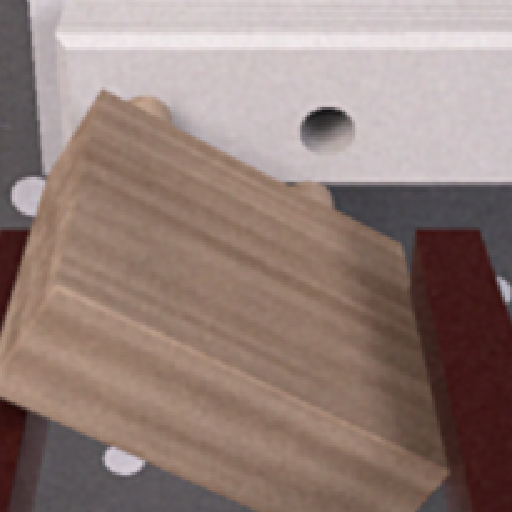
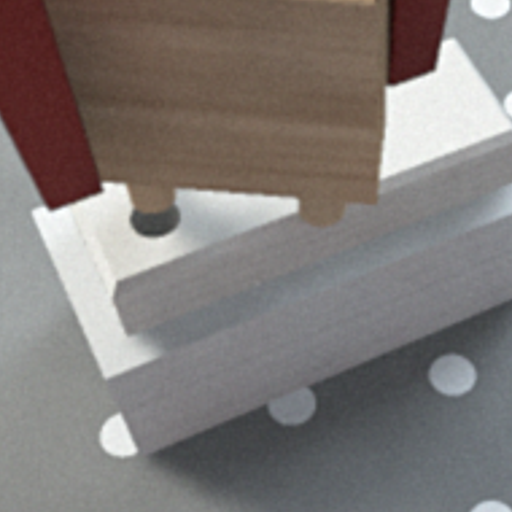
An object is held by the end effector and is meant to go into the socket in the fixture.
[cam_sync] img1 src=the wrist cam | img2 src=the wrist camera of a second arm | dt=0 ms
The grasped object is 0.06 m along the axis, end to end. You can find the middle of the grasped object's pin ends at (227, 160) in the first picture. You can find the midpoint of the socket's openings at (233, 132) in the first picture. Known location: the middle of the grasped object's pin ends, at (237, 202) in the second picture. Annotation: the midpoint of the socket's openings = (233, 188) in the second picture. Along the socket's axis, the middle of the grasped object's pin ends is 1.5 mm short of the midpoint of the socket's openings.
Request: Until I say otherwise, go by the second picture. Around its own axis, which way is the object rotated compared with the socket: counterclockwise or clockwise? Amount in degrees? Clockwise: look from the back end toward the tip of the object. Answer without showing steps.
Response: 31° clockwise

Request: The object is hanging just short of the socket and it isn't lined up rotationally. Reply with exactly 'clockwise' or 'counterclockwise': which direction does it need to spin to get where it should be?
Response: counterclockwise
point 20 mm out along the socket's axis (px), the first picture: (232, 200)
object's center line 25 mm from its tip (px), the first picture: (226, 252)
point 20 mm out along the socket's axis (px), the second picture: (221, 116)

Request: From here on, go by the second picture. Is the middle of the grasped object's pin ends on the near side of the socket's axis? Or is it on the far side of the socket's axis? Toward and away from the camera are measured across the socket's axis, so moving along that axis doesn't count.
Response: near side

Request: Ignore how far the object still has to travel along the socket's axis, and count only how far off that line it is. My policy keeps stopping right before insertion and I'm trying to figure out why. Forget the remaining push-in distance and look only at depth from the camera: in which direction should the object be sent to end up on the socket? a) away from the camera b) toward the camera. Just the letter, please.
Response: a
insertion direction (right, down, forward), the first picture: [0.00, -0.41, 0.91]
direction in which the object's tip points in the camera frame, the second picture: [-0.04, 0.47, 0.88]

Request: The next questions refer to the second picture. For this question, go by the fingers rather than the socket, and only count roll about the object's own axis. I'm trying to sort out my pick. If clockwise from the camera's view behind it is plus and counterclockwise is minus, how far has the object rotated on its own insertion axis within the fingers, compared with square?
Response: 31°
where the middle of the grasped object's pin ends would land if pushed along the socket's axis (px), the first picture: (227, 155)

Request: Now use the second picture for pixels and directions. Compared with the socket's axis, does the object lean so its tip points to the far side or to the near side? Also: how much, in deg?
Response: 0°
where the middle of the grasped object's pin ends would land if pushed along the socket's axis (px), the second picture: (238, 207)
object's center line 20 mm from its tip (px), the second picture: (225, 131)

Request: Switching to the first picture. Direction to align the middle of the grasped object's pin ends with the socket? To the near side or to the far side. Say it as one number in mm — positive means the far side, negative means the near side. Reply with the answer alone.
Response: -4.5

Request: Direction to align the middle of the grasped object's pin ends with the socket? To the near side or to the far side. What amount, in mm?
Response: 4.5 mm to the near side

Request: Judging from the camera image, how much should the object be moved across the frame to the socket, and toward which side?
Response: 0.9 mm toward the right

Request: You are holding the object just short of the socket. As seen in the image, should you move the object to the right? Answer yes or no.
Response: Yes
